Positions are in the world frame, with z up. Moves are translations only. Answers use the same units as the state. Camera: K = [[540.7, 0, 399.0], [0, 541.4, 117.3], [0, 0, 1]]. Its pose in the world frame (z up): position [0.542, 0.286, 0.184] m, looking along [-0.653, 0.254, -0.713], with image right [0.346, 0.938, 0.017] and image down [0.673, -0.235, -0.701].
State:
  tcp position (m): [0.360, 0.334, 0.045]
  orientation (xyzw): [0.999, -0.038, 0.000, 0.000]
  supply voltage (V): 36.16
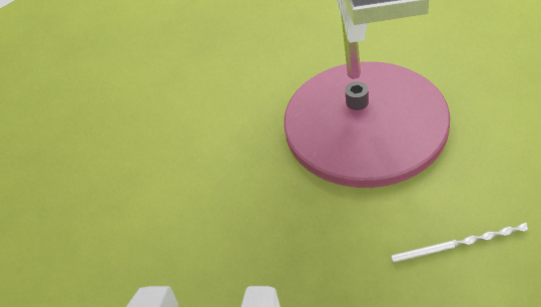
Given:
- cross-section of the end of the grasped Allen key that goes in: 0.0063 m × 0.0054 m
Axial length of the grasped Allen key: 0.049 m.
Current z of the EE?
0.045 m
